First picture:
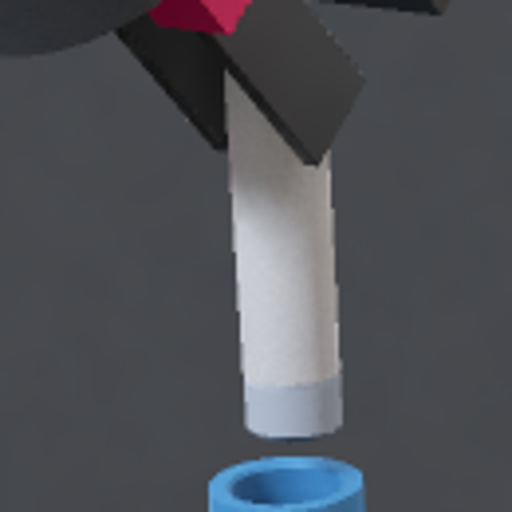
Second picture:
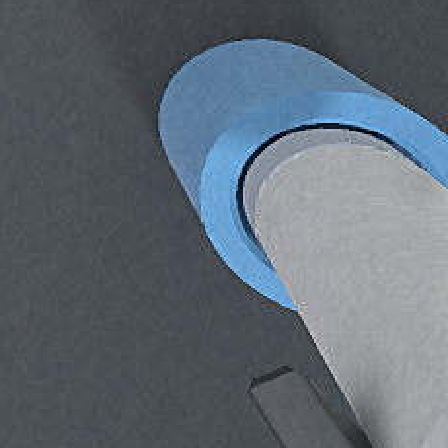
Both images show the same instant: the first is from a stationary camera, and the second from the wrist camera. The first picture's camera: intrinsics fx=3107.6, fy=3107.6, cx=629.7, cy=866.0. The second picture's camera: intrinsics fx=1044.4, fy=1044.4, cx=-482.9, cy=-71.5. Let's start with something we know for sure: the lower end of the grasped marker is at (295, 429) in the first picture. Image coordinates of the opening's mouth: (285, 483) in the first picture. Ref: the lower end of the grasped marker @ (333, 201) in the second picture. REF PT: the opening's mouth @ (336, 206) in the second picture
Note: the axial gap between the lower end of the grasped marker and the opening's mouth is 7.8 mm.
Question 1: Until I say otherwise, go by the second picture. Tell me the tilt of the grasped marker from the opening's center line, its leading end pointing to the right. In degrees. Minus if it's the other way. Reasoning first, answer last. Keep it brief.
Leading end at (333, 201)
30 mm back along its center line: (424, 306)
If it were straight, that would be at (445, 320)
The difference has a component of 22.2 px to the left
At about 17.83 px/mm, that's 22.2 / 17.83 = 1.2 mm
Its rear end leans asin(1.2 / 30) = 2° that way, so its leading end points to the right
=> 2
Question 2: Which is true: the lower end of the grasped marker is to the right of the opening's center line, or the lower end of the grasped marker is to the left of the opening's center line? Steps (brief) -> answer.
Leading end at (333, 201), opening at (336, 206)
Gap along the axis ≈ 7.8 mm
Pushed straight in, it lands at (312, 180)
Its miss has a component of 24.9 px to the left
Scale that way ≈ 11.88 px/mm
Offset = 24.9 / 11.88 = 2.1 mm
=> left
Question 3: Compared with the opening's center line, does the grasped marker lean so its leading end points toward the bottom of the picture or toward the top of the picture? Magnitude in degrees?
1° down
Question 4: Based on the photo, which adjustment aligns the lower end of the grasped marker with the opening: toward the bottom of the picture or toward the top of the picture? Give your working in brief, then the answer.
Leading end at (333, 201), opening at (336, 206)
Gap along the axis ≈ 7.8 mm
Pushed straight in, it lands at (312, 180)
Its miss has a component of 23.6 px toward the top of the picture
Scale that way ≈ 9.42 px/mm
Offset = 23.6 / 9.42 = 2.5 mm
=> down
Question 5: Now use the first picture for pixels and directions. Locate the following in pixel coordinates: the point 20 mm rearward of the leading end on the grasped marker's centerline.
(287, 303)
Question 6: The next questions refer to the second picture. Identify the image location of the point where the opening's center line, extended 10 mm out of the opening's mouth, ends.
(365, 236)
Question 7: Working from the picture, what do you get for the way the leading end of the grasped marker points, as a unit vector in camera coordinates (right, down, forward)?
[0.47, -0.03, 0.88]
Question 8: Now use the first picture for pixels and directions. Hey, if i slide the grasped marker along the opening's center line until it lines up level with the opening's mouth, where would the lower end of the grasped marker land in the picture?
(298, 477)
